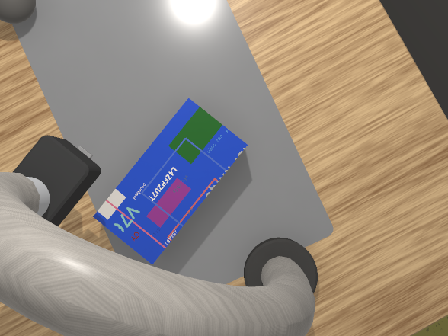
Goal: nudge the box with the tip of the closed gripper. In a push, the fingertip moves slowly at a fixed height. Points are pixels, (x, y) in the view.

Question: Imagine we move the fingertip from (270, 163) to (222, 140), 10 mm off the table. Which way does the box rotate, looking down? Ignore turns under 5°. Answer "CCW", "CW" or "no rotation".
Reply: CCW
